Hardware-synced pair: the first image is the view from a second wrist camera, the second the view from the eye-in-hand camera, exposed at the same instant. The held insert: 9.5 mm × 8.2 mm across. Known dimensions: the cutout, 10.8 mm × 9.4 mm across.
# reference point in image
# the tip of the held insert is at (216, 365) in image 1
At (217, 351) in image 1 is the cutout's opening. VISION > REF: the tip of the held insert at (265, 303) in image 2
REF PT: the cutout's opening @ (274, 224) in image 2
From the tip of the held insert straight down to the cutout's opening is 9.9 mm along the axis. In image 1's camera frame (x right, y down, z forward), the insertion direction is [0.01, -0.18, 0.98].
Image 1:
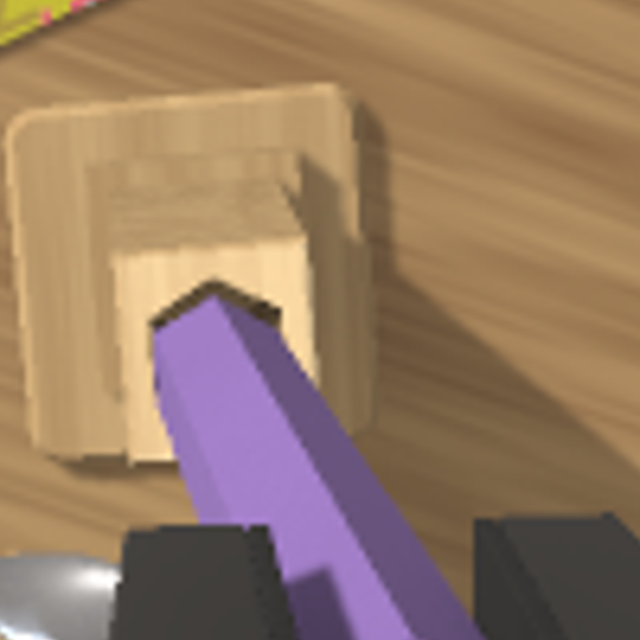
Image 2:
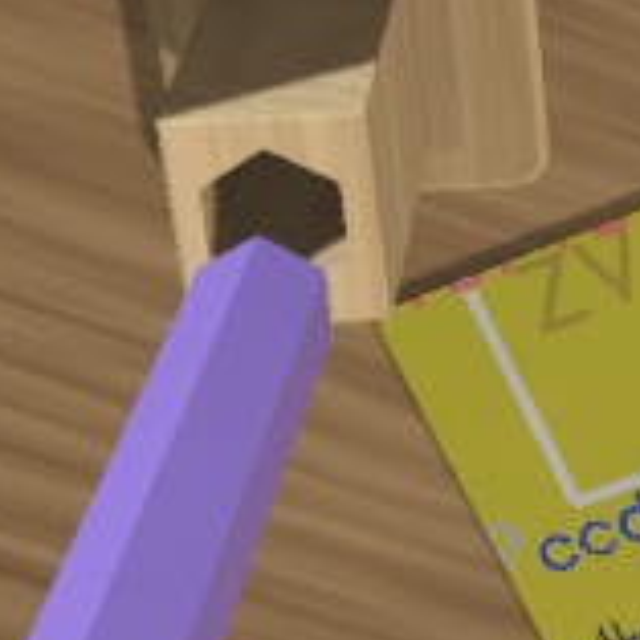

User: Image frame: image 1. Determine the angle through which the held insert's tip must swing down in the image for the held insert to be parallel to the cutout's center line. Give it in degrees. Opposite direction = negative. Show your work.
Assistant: Tip at (216, 365)
50 mm back along its center line: (313, 558)
If it were straight, that would be at (261, 565)
The difference has a component of 6.6 px up in the image
At about 19.84 px/mm, that's 6.6 / 19.84 = 0.3 mm
Its tail end leans asin(0.3 / 50) = 0° that way
Answer: 0
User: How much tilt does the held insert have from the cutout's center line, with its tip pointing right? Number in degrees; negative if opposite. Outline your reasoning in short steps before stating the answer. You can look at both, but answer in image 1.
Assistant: Tip at (216, 365)
50 mm back along its center line: (313, 558)
If it were straight, that would be at (261, 565)
The difference has a component of 52.2 px right
At about 20.52 px/mm, that's 52.2 / 20.52 = 2.5 mm
Its tail end leans asin(2.5 / 50) = 3° that way, so its tip points left
Answer: -3
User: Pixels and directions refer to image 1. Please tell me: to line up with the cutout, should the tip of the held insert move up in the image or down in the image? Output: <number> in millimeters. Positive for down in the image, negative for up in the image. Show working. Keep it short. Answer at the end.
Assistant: Tip at (216, 365), cutout at (217, 351)
Gap along the axis ≈ 9.9 mm
Pushed straight in, it lands at (209, 338)
Its miss has a component of 13.6 px up in the image
Scale that way ≈ 13.91 px/mm
Offset = 13.6 / 13.91 = 1.0 mm
Answer: 1.0
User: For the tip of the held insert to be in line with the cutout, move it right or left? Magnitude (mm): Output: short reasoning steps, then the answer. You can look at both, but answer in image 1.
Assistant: Tip at (216, 365), cutout at (217, 351)
Gap along the axis ≈ 9.9 mm
Pushed straight in, it lands at (209, 338)
Its miss has a component of 8.2 px left
Scale that way ≈ 14.17 px/mm
Offset = 8.2 / 14.17 = 0.6 mm
Answer: 0.6 mm right
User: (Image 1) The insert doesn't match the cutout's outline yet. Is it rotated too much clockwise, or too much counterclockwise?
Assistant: It's rotated too much clockwise.
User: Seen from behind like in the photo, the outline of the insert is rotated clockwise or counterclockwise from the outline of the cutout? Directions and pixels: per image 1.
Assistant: clockwise
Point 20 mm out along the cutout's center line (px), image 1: (232, 411)
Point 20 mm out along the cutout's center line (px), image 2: (233, 360)
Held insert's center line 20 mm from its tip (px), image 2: (204, 453)
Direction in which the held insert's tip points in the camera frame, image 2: [0.05, -0.55, 0.83]
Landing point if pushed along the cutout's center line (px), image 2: (284, 238)
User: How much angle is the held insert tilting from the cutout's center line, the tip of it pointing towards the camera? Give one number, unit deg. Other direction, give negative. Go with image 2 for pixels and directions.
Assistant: 1
